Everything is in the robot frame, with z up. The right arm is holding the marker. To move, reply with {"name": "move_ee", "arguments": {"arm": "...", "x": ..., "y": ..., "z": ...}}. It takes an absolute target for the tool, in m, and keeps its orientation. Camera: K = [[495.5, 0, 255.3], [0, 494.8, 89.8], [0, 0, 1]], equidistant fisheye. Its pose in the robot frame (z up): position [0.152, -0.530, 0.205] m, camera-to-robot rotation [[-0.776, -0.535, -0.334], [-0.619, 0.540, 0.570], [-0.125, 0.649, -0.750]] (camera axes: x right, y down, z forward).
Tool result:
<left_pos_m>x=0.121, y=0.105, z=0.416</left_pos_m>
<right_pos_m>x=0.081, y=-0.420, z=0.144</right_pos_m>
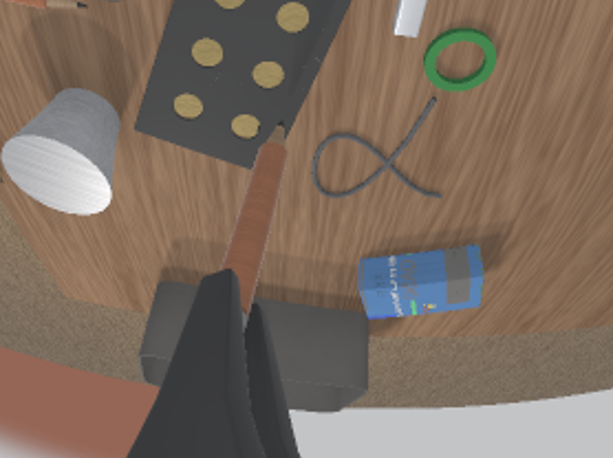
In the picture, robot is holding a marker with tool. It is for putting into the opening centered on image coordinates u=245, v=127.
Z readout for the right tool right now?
0.144
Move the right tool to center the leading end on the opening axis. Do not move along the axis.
{"name": "move_ee", "arguments": {"arm": "right", "x": 0.089, "y": -0.405, "z": 0.147}}
